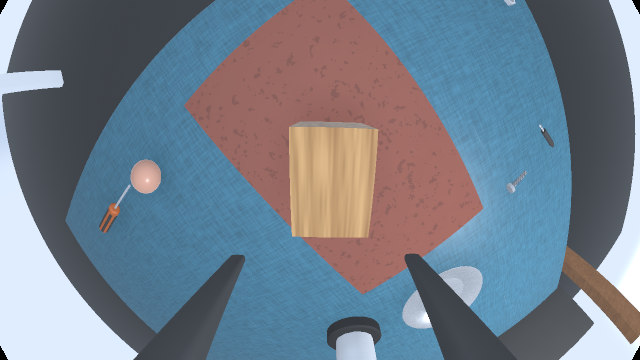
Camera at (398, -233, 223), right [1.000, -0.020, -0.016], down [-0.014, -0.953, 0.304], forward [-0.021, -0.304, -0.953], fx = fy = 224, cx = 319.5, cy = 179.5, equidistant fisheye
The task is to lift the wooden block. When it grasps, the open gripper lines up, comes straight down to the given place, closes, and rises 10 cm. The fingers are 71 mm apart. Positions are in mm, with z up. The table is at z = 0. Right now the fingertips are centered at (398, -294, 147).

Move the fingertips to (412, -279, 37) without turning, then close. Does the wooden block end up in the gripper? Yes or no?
No

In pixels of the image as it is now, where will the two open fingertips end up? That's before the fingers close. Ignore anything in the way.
(299, 164) and (381, 164)

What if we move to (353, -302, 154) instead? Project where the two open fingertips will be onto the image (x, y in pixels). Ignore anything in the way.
(166, 271) and (304, 287)

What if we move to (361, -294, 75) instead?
(229, 197) and (322, 197)

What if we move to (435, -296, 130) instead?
(327, 244) and (454, 236)

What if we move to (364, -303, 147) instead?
(190, 267) and (329, 277)

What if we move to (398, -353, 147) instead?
(266, 332) and (384, 332)

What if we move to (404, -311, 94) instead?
(282, 232) and (386, 230)

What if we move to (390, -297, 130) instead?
(241, 243) and (378, 244)
